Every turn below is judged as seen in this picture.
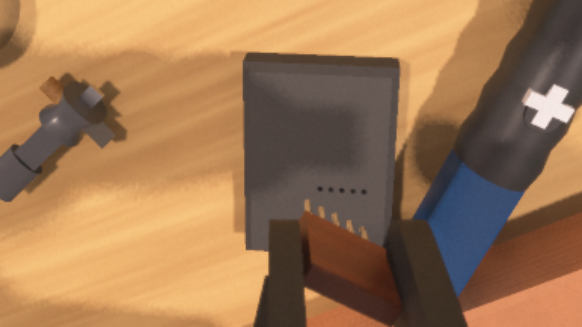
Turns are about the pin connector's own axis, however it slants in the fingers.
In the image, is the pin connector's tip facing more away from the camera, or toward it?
Away

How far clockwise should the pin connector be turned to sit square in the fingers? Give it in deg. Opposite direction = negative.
-28
